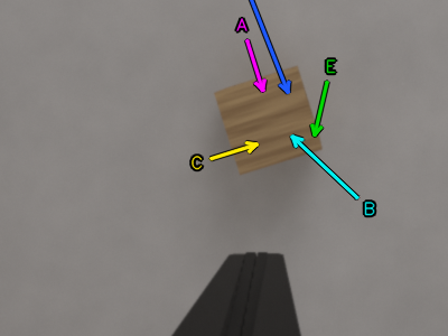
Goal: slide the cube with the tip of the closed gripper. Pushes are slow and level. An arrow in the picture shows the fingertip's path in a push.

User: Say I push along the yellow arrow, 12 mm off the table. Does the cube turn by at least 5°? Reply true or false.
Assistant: true
